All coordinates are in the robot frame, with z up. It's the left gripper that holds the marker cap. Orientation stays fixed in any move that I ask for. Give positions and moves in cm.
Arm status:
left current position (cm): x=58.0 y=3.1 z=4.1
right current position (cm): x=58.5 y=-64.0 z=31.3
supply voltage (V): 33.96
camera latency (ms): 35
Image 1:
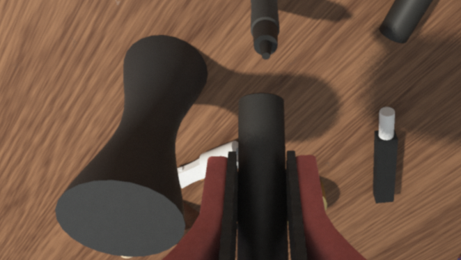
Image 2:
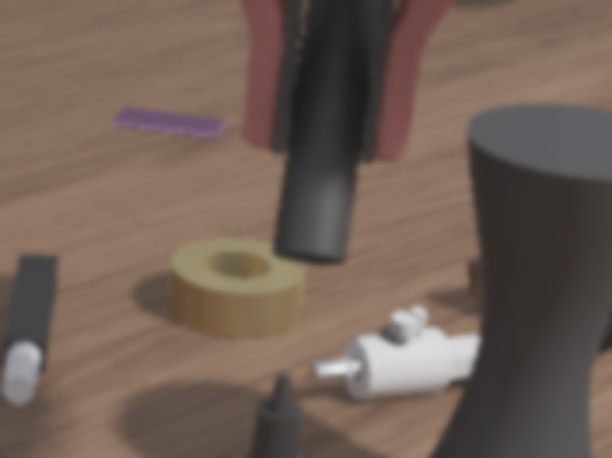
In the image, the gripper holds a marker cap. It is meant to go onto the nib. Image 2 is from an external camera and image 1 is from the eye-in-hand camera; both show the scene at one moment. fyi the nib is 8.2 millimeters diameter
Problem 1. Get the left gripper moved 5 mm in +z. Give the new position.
x=58.0 y=3.1 z=4.6
